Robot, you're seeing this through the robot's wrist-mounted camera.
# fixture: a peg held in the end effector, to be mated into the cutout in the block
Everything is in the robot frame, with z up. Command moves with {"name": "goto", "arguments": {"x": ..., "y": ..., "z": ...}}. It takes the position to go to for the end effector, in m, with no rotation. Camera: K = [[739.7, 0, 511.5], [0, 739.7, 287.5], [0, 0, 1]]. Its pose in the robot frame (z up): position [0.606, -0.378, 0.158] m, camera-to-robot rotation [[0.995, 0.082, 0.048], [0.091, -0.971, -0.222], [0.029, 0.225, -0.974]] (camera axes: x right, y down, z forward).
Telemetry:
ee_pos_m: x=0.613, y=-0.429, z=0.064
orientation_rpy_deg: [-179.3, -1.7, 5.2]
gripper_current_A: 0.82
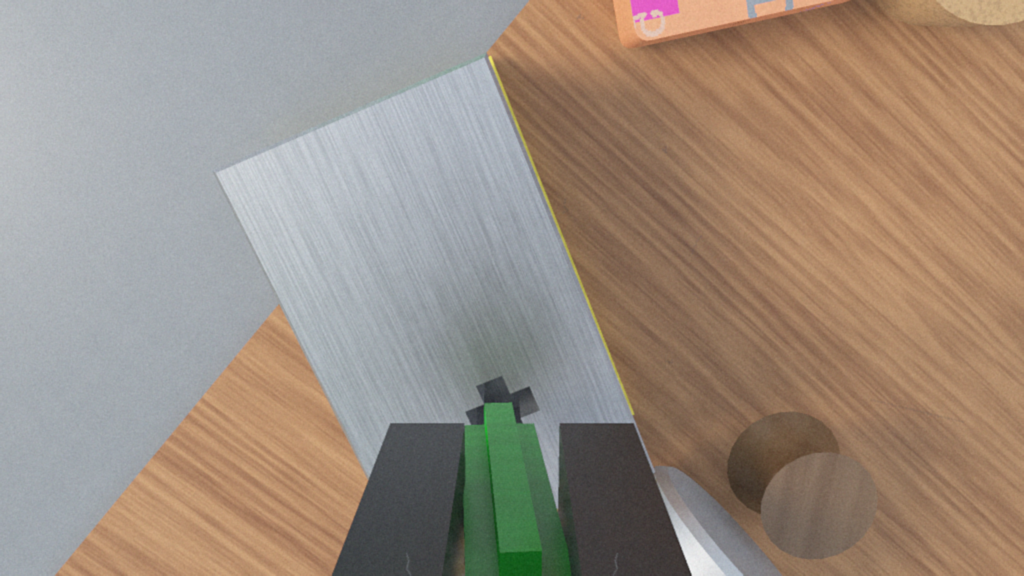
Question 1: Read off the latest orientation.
[-179.3, -1.7, 5.2]
